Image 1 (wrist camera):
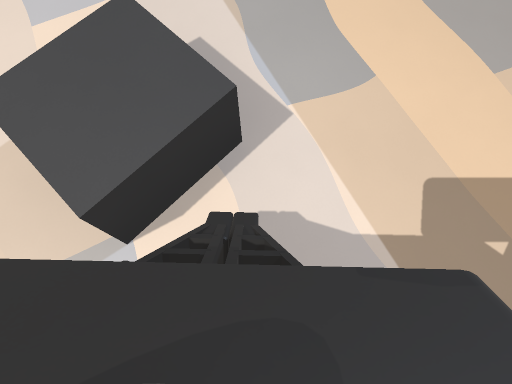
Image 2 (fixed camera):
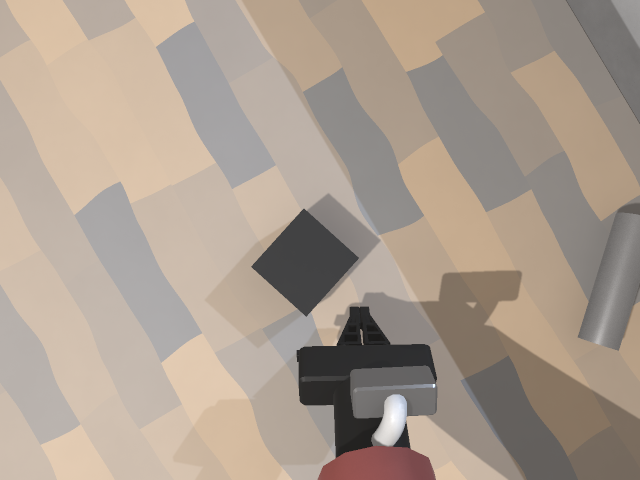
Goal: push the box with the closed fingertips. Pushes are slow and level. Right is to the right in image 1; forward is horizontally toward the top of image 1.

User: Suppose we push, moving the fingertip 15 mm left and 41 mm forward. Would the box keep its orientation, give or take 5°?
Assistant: No

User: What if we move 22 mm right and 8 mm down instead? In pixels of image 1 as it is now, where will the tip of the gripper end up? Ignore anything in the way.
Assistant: (295, 229)

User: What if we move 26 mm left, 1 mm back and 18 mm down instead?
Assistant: (172, 238)
